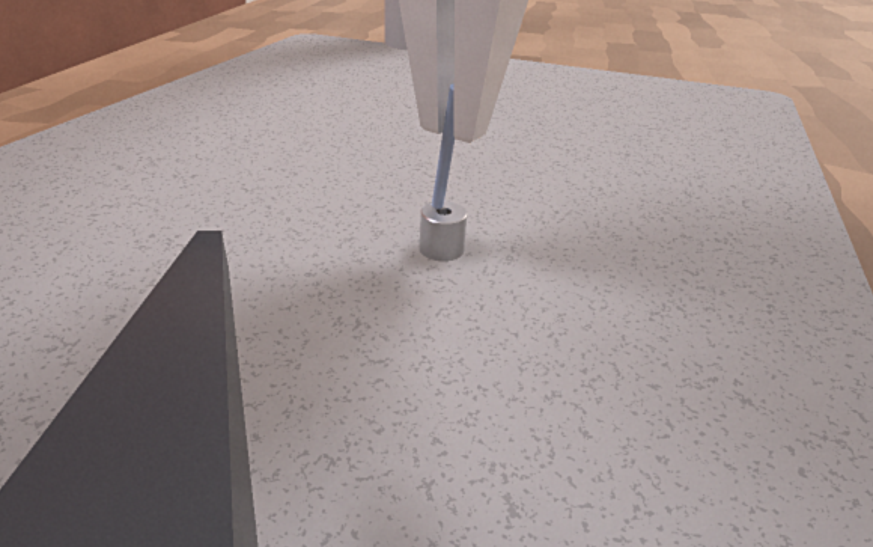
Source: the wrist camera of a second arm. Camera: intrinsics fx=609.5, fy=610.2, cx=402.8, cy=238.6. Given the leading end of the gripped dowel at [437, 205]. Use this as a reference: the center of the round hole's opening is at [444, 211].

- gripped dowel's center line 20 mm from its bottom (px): [445, 158]
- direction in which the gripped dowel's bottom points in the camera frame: [-0.09, 0.73, 0.68]
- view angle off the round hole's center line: 62°
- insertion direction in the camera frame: [-0.02, 0.86, 0.52]
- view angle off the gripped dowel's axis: 50°
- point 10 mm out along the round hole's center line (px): [445, 184]

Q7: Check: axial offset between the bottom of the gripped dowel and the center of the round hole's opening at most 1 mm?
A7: yes
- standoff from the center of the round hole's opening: 1 mm
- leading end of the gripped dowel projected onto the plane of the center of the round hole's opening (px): [437, 207]
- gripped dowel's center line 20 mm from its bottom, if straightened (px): [440, 151]

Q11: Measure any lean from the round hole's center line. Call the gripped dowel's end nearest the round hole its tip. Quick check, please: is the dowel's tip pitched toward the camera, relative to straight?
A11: No

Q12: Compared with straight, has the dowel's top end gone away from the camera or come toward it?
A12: Toward

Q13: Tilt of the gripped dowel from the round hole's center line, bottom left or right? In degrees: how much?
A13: 5° left

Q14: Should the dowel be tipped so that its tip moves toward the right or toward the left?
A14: Its tip should move toward the right.

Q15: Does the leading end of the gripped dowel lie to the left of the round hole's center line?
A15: yes

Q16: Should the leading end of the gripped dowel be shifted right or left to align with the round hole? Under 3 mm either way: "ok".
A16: ok
